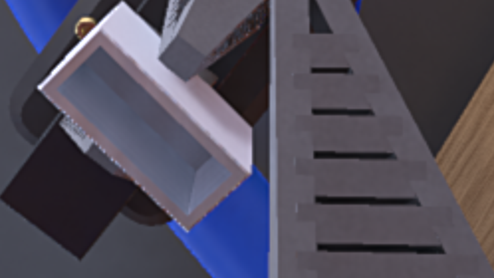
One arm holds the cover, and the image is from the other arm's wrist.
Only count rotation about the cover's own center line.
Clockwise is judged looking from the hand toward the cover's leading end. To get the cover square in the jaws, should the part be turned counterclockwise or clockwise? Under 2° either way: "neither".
clockwise
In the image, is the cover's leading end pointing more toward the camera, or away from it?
toward
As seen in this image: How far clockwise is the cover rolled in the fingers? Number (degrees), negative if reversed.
8
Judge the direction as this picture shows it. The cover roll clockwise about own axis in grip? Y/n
yes
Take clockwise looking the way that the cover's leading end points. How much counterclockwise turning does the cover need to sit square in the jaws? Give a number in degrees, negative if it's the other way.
-8
